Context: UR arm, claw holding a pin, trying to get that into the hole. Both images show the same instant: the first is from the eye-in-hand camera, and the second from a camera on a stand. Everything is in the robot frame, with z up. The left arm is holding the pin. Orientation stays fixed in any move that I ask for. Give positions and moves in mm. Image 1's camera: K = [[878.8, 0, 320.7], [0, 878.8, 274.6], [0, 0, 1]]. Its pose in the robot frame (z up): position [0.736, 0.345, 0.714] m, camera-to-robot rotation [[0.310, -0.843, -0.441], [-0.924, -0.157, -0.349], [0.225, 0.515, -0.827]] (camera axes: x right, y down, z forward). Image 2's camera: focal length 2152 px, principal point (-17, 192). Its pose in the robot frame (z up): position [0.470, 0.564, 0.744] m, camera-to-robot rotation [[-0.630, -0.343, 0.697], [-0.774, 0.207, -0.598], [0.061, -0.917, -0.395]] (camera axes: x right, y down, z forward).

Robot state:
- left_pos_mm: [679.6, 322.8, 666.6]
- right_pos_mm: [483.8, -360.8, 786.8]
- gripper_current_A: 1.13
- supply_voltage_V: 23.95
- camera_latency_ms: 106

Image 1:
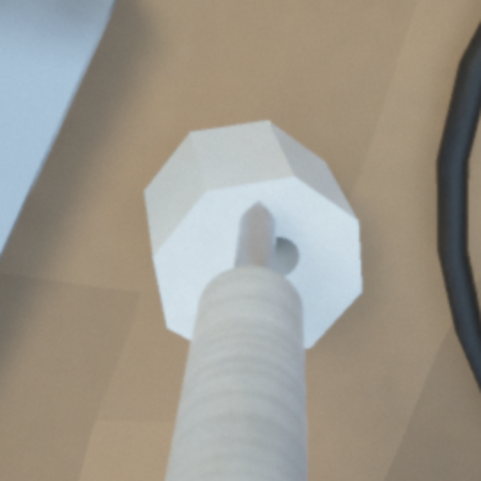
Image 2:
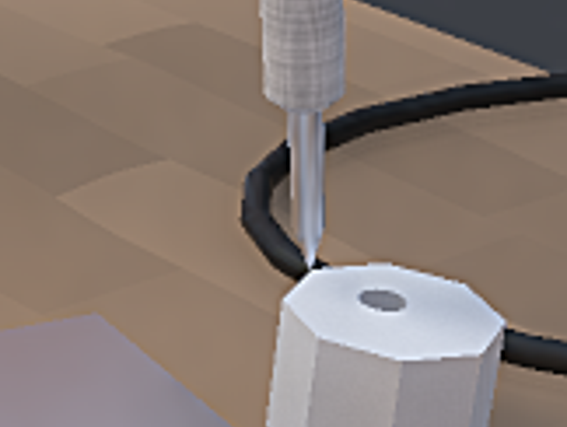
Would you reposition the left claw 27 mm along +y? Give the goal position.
[679.6, 349.8, 666.6]

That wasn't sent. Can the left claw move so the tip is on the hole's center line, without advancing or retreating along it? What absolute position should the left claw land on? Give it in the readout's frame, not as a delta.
[668.6, 316.1, 666.6]
